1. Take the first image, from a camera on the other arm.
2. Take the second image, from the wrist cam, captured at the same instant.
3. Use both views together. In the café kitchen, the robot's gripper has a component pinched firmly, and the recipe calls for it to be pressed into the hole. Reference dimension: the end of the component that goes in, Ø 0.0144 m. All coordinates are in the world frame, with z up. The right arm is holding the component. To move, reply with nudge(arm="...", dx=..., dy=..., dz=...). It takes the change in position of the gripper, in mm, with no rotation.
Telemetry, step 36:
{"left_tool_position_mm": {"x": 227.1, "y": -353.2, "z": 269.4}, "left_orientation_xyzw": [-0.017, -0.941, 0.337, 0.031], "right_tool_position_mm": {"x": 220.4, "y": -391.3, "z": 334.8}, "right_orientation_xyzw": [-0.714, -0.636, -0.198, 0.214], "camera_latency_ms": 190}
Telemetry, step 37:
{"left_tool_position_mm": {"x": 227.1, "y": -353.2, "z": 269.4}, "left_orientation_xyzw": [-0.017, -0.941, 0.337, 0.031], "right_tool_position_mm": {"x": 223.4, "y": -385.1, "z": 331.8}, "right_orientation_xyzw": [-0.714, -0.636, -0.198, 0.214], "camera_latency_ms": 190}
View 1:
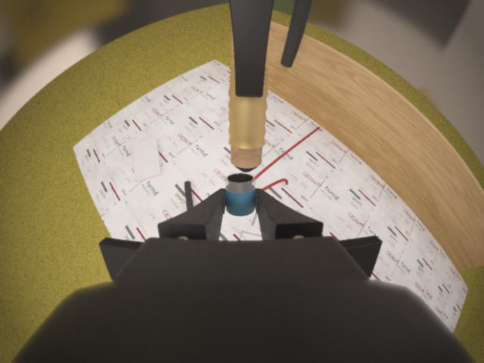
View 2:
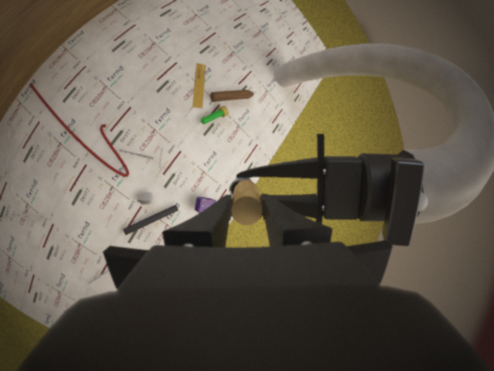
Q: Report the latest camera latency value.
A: 190 ms
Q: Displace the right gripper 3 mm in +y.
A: nudge(arm="right", dx=0.0, dy=3.0, dz=0.0)
